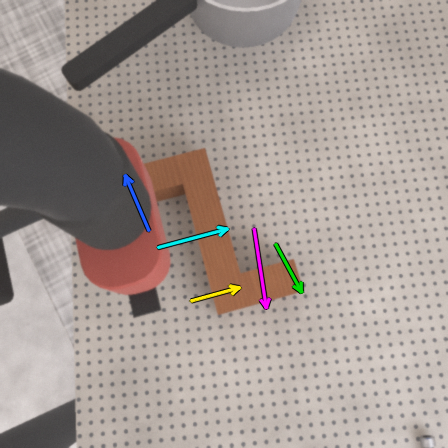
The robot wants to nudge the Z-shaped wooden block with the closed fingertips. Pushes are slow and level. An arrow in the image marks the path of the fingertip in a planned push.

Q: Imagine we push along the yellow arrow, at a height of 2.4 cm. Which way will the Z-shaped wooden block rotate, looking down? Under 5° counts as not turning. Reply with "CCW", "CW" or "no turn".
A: CCW

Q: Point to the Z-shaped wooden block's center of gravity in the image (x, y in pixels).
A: (211, 231)
